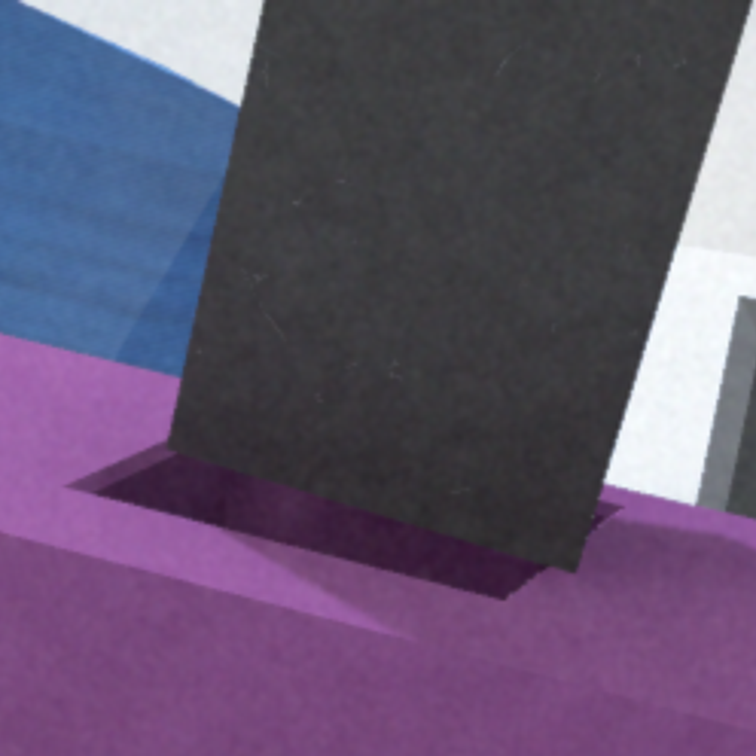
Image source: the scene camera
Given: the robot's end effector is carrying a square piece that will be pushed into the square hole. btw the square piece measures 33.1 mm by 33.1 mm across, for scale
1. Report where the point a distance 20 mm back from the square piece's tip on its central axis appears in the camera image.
(469, 199)
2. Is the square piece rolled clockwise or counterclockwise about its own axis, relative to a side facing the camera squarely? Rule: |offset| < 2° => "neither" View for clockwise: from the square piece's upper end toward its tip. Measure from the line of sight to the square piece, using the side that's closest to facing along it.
Clockwise
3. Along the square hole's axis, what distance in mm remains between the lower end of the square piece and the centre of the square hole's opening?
5.9 mm
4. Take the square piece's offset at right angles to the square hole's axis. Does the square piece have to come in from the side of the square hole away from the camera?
Yes
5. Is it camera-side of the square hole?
No.
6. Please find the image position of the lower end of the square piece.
(410, 421)
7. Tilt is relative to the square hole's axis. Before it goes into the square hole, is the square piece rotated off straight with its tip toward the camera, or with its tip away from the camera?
It's rotated with its tip away from the camera.
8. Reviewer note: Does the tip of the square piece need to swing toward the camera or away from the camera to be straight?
The tip needs to swing 13.8° toward the camera.
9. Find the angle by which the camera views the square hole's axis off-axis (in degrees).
75.3°
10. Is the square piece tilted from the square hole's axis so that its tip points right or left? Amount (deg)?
Left, 4.4°
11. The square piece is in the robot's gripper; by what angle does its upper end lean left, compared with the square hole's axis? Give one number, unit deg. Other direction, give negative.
-4.4
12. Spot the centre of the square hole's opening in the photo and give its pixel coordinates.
(357, 497)
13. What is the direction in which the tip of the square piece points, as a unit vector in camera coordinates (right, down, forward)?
[-0.22, 0.81, 0.54]
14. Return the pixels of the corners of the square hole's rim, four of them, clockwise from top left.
(79, 487), (239, 413), (611, 506), (495, 594)
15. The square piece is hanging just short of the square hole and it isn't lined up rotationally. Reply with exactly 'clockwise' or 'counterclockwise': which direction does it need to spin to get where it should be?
clockwise
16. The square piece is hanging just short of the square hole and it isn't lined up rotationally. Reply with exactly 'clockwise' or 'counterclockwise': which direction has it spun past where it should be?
counterclockwise
